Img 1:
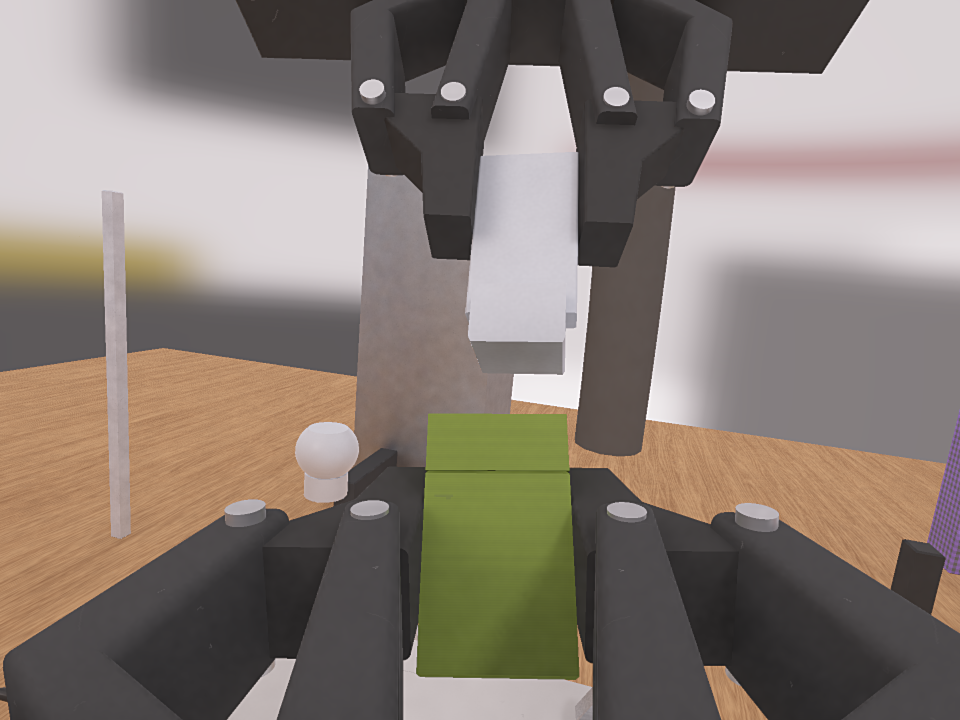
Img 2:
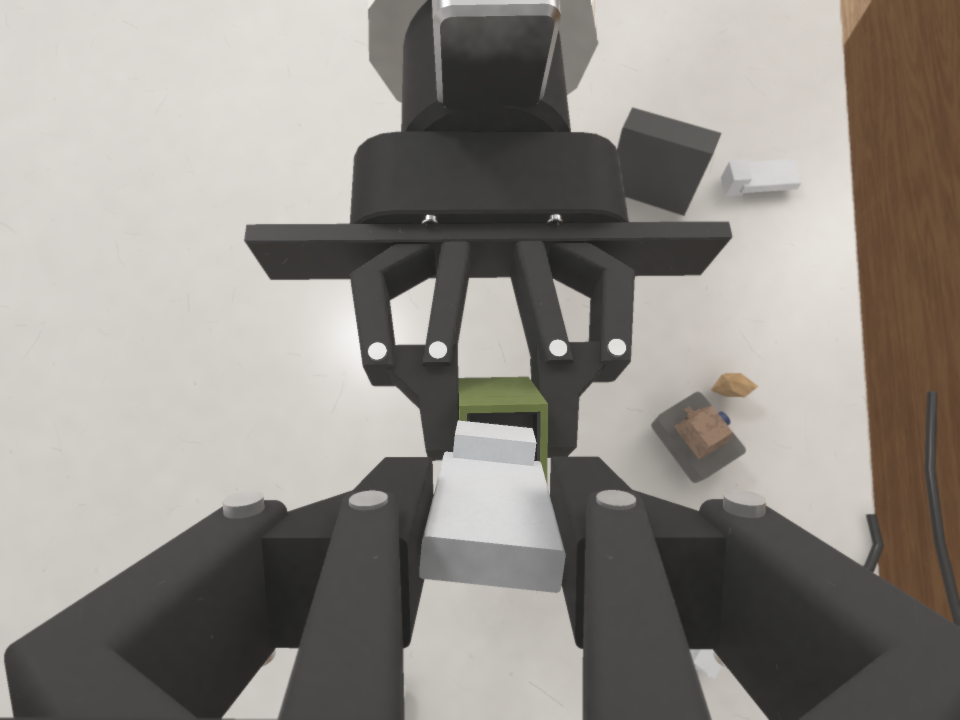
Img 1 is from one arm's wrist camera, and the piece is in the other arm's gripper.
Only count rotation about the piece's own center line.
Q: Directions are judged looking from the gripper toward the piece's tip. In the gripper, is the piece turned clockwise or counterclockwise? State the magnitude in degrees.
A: 6 degrees clockwise
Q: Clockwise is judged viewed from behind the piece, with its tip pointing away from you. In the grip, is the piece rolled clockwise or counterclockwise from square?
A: clockwise
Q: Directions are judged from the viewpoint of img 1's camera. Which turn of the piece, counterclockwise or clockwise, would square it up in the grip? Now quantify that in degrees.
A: 6 degrees clockwise
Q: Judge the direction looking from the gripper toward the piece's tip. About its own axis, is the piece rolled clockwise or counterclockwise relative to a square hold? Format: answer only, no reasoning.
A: clockwise
